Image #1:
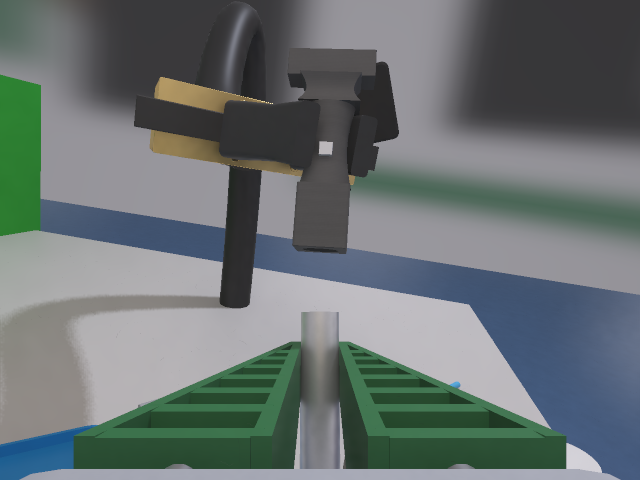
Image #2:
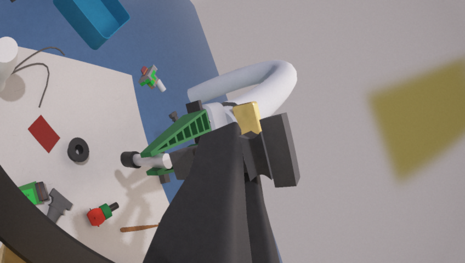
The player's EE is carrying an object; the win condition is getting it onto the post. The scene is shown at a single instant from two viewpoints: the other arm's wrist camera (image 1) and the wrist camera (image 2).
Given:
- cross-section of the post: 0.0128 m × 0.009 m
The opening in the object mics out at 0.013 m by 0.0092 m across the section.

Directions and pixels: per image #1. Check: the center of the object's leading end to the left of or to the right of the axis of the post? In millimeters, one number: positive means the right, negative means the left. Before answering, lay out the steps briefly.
Leading end at [320, 250], post at [320, 312]
Gap along the axis ≈ 22.3 mm
Pushed straight on, it lands at [320, 312]
Its miss has a component of 0.4 px to the right
Scale that way ≈ 2.9 px/mm
Offset = 0.4 / 2.9 = 0.1 mm
=> 0.1
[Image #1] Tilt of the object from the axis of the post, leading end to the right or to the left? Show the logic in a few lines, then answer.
Leading end at [320, 250]
50 mm back along its center line: [329, 120]
If it were straight, that would be at [320, 123]
The difference has a component of 8.5 px to the right
At about 2.6 px/mm, that's 8.5 / 2.6 = 3.3 mm
Its rear end leans asin(3.3 / 50) = 4° that way, so its leading end points to the left
=> Left
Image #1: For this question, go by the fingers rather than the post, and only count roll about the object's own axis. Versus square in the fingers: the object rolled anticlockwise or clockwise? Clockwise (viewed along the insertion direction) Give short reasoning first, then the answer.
Across its leading end, its midline runs from [294, 248] to [346, 251]
Square in the fingers, that would run from [296, 247] to [343, 253]
So it's rolled about 30° clockwise
=> Clockwise
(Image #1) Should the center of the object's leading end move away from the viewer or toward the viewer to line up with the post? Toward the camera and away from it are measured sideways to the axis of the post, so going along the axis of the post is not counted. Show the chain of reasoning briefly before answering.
Image #1: leading end at [320, 250], post at [320, 312]
Image #2: leading end at [180, 163], post at [167, 161]
Let g be the gap along the axis, d the offset away from image #1's camera, and s the offset to the right in image #1
s ≈ 0.1 mm
In image #1 it looks 22.1 mm out along the axis: 1.0 g - 0.04 d = 22.1
In image #2 it looks 9.0 mm out along the axis: 0.55 g - 0.77 d - 0.31 s = 9.0
Solving: g = 22.3 mm, d = 4.2 mm
=> Toward
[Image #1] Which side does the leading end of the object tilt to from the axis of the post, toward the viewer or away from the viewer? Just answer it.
Away
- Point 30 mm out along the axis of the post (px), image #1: [320, 226]
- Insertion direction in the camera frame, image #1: [0.00, 0.98, -0.21]
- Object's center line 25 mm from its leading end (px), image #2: [207, 160]
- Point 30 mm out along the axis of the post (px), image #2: [192, 161]
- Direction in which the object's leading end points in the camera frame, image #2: [-0.83, 0.19, 0.53]
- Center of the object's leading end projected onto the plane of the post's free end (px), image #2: [163, 162]
